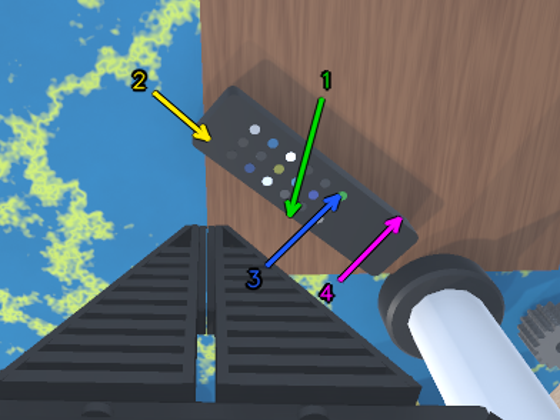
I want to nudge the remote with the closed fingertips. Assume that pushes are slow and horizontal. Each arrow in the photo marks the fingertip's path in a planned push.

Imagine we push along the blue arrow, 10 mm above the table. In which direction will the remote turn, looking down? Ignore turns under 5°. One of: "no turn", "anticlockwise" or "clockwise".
anticlockwise
